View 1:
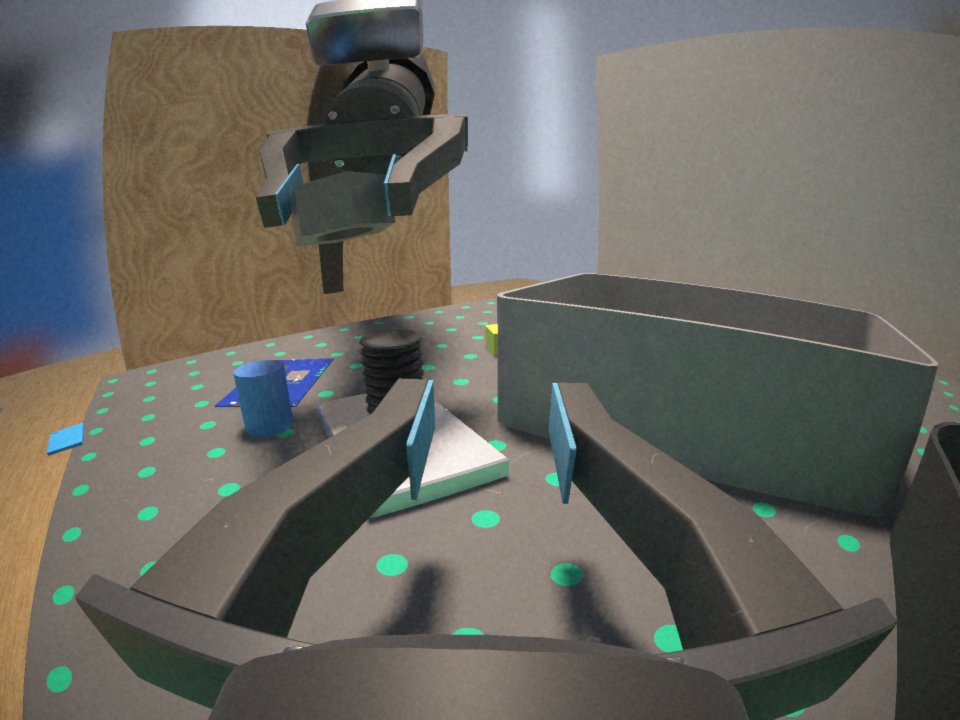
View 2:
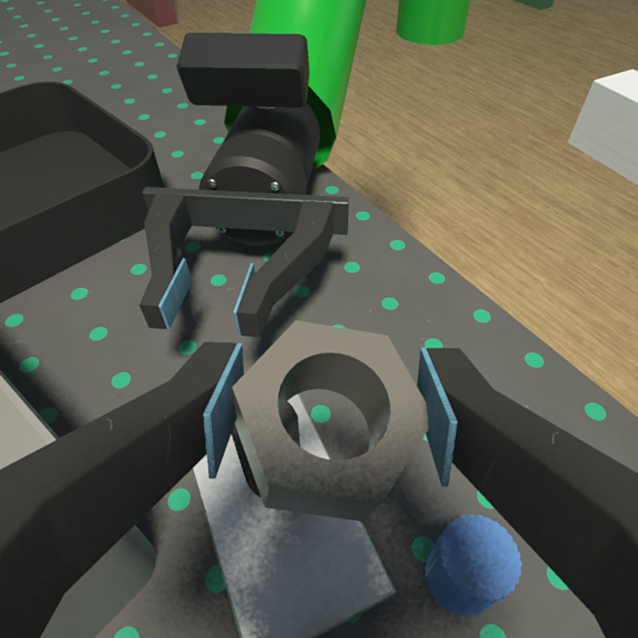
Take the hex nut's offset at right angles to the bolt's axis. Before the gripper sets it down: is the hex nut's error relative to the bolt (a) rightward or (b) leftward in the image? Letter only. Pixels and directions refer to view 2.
a
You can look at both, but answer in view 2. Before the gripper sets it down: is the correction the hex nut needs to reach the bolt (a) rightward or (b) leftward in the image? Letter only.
b
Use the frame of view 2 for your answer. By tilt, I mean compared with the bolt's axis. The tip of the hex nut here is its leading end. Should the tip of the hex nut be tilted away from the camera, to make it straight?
No
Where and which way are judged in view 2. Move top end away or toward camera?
away
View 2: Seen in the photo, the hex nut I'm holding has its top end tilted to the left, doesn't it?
No
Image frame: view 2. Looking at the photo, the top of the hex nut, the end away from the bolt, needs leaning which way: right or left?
left
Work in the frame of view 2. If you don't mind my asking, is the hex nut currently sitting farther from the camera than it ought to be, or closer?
closer
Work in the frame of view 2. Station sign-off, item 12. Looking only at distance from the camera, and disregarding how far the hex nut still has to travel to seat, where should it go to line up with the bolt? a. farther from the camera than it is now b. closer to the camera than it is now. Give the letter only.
a
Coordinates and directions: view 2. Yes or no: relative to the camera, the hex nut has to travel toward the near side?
No
